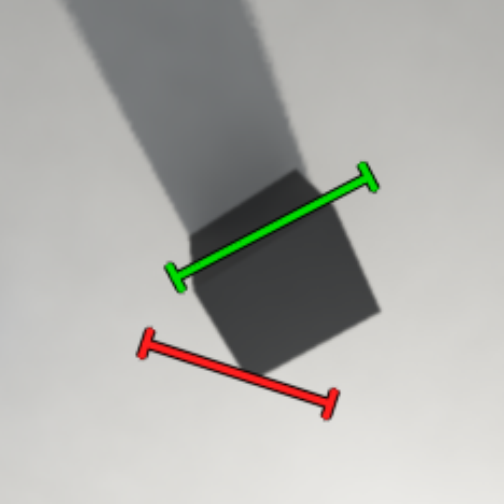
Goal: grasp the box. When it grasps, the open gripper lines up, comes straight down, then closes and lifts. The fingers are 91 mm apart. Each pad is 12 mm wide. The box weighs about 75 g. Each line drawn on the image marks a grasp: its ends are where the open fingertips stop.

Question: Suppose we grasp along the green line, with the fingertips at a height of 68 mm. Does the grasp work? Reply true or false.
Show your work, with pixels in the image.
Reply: Open fingertips: (175, 277) and (368, 177)
Way in: clear.
The fingers overlap it by 26 mm from their tips.
Width at the pads: 63 mm
Once gripped, the pads press on it head-on.
Weight: about 75 g
Center of mass: (273, 269), 24 mm horizontally from the middle of where it's gripped
The pads can hold that.
Answer: true
